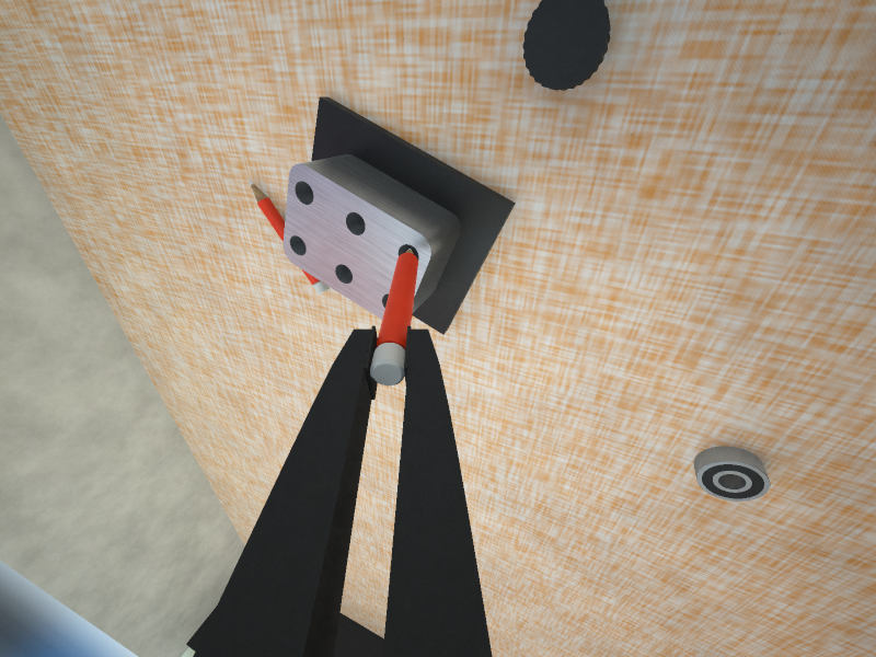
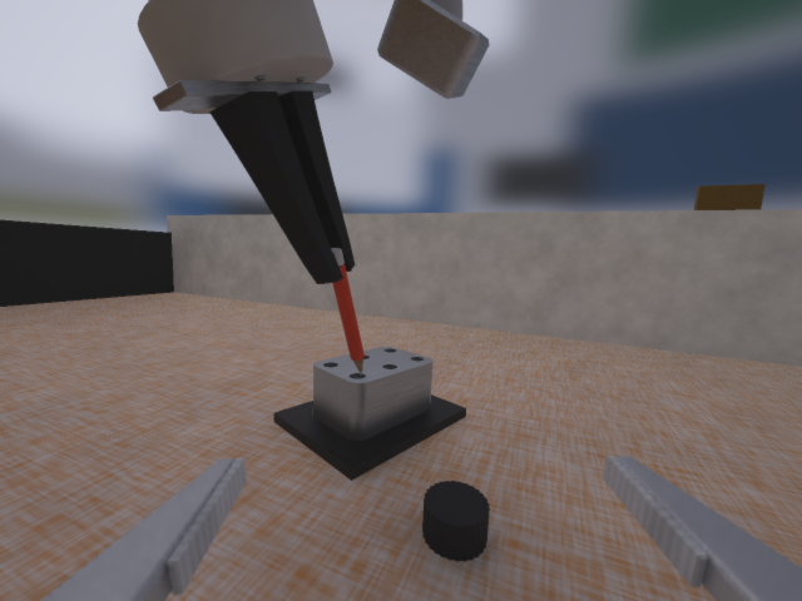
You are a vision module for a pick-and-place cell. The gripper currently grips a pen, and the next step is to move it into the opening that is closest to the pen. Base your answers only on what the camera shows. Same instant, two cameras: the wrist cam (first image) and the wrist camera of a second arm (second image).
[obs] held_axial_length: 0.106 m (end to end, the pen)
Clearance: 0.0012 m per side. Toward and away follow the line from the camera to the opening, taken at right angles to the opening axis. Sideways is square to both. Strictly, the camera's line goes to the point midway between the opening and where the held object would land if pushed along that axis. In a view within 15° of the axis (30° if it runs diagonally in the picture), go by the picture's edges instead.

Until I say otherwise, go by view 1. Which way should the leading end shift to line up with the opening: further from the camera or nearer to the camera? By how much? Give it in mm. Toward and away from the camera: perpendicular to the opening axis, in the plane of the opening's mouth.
5.3 mm further
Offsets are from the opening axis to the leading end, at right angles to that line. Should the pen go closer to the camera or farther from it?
Farther
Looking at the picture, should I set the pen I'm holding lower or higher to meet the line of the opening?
lower
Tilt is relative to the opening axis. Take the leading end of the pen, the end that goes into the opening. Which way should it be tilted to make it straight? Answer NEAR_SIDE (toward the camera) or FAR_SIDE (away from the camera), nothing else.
NEAR_SIDE
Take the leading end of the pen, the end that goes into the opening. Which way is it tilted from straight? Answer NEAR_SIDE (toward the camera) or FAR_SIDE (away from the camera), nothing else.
FAR_SIDE
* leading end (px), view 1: (410, 249)
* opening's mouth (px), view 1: (408, 255)
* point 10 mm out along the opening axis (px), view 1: (400, 261)
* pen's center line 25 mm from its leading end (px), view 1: (406, 267)
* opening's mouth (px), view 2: (357, 376)
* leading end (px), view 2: (361, 374)
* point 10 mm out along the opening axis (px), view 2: (357, 364)
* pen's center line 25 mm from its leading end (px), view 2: (355, 349)
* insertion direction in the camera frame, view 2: [-0.04, 0.99, 0.13]
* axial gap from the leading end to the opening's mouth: 2.8 mm
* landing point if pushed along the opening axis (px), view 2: (361, 378)
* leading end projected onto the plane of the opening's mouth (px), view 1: (412, 247)
